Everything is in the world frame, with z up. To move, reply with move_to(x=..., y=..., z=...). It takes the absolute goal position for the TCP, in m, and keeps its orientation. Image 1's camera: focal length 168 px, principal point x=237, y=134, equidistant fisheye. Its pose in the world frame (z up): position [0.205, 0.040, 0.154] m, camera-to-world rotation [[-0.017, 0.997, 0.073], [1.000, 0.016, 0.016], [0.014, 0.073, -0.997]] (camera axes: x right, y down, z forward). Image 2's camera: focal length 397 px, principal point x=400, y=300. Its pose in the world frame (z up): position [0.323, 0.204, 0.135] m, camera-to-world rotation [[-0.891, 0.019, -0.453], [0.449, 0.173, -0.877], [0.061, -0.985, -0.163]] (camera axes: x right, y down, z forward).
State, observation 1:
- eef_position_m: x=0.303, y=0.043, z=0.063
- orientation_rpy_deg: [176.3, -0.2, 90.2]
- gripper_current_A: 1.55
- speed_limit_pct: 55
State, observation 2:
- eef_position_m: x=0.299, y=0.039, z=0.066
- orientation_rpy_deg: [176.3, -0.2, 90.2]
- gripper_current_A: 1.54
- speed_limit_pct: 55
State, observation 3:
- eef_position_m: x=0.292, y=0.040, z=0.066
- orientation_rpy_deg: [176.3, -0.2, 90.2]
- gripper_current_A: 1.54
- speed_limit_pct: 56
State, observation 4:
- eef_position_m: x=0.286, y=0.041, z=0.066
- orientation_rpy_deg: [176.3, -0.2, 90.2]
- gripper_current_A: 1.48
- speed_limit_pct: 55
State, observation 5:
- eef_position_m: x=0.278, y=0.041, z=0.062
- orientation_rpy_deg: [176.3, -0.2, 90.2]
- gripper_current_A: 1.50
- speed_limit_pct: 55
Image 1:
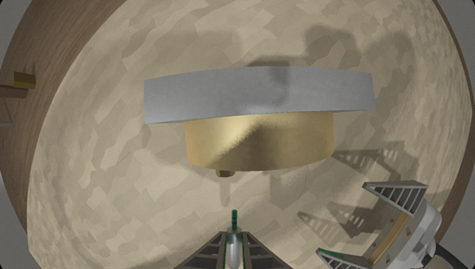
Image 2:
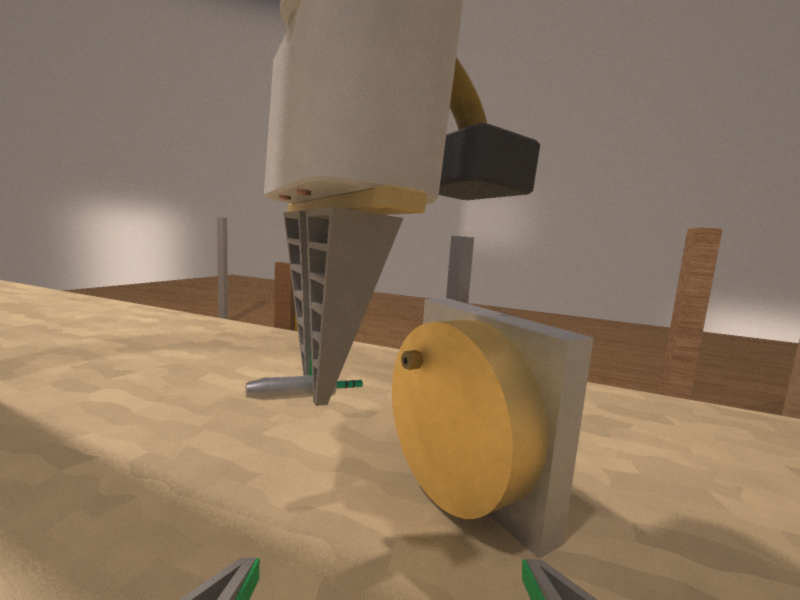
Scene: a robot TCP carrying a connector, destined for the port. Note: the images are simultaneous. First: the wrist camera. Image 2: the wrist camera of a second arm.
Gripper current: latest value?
1.50 A

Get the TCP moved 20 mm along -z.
move_to(x=0.278, y=0.041, z=0.042)

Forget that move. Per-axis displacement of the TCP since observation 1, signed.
x=-0.025, y=-0.002, z=-0.001
